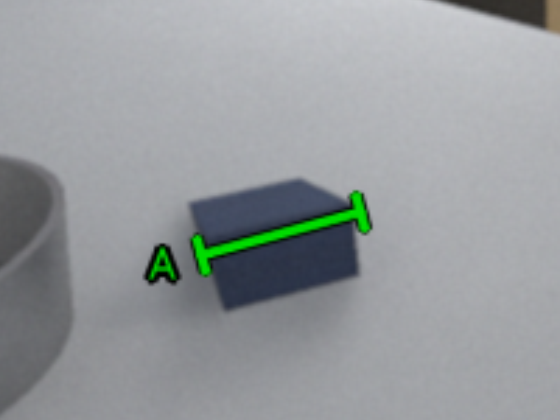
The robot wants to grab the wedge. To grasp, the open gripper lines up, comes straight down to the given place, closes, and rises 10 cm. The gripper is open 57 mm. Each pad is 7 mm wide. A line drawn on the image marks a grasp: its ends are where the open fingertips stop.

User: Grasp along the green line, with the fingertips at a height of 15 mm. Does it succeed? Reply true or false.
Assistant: true
